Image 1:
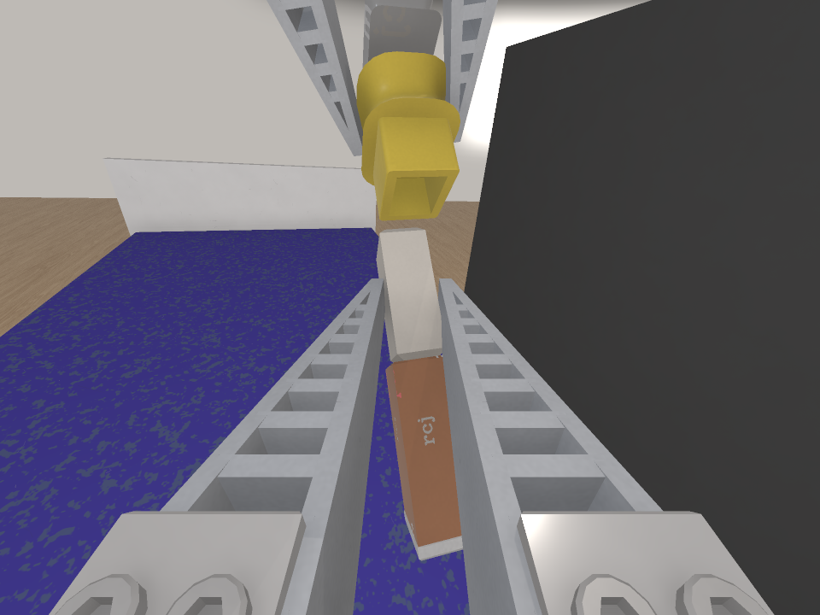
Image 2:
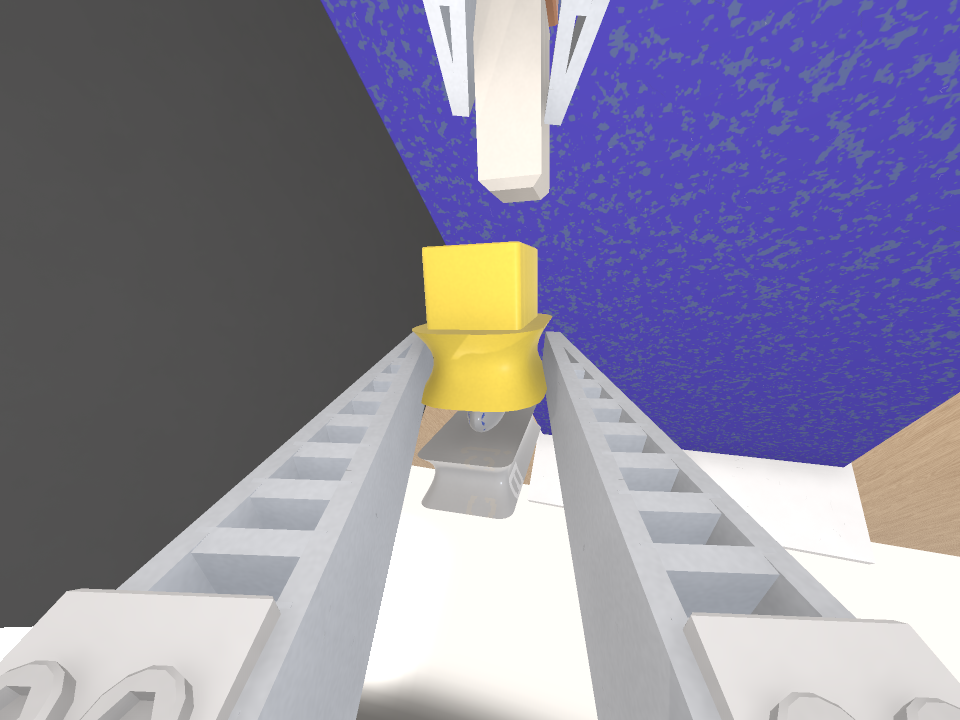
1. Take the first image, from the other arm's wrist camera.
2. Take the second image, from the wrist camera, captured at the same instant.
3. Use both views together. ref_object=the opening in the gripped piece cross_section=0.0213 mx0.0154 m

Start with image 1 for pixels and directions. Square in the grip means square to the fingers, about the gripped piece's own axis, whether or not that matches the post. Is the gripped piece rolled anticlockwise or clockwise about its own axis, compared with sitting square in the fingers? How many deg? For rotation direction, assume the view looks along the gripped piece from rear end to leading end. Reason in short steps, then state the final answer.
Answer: Across its leading end, its midline runs from (382,199) to (447,196)
Square in the fingers, that would run from (382,204) to (449,191)
So it's rolled about 15° anticlockwise
Answer: 15° anticlockwise

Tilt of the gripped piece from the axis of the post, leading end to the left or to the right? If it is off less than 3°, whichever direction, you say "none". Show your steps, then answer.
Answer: Leading end at (415,198)
50 mm back along its center line: (393,74)
If it were straight, that would be at (393,74)
The difference has a component of 0.0 px to the left
At about 2.79 px/mm, that's 0.0 / 2.79 = 0.0 mm
Its rear end leans asin(0.0 / 50) = 0° that way
Answer: none

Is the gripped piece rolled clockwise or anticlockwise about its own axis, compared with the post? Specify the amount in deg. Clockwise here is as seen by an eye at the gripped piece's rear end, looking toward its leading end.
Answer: 1° anticlockwise

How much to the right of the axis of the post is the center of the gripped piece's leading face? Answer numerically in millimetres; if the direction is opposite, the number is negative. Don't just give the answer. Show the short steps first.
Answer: Leading end at (415,198), post at (398,240)
Gap along the axis ≈ 12.0 mm
Pushed straight on, it lands at (421,231)
Its miss has a component of 25.0 px to the right
Scale that way ≈ 3.12 px/mm
Offset = 25.0 / 3.12 = 8.0 mm
Answer: 8.0

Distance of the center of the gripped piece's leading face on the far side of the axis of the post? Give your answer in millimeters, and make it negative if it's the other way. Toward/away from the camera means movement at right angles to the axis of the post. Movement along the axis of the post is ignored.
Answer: -3.2

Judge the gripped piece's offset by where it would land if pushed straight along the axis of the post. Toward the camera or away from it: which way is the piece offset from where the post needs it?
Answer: Toward
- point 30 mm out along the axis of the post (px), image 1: (385,161)
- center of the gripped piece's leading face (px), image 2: (485,247)
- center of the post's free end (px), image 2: (516,195)
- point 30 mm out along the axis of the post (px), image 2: (518,319)
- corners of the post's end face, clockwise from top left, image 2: (489,191), (533,187), (540,199), (503,203)
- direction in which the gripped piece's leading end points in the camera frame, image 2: [-0.04, -0.97, -0.22]
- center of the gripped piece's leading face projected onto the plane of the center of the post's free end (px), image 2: (483,194)

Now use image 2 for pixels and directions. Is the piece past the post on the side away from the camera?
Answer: No
